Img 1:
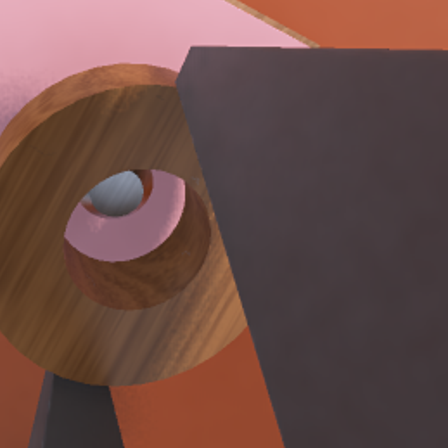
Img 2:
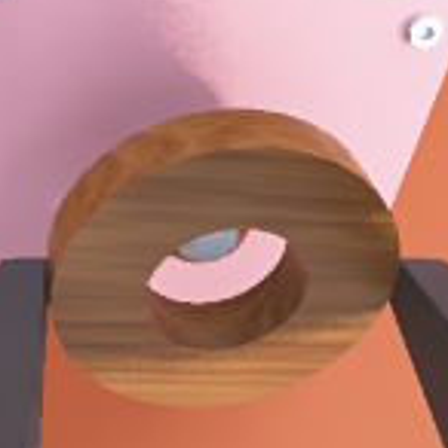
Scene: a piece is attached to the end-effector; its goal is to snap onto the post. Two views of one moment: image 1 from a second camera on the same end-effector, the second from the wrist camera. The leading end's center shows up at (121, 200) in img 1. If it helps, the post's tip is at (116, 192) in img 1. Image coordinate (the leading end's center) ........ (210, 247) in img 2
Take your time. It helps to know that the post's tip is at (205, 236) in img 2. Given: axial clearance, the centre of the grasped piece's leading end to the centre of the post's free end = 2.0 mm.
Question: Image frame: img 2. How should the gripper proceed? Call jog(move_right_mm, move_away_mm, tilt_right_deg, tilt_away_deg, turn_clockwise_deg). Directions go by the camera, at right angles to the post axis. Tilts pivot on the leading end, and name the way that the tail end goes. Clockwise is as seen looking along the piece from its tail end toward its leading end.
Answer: jog(-0.3, -0.3, -3, -4, 0)
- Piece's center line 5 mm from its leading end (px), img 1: (131, 224)
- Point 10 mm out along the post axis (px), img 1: (131, 246)
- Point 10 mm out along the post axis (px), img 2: (219, 289)
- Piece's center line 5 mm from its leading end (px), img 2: (220, 275)
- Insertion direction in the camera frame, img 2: [-0.03, -0.51, 0.86]
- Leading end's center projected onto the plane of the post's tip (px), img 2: (208, 237)
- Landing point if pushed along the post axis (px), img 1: (118, 190)
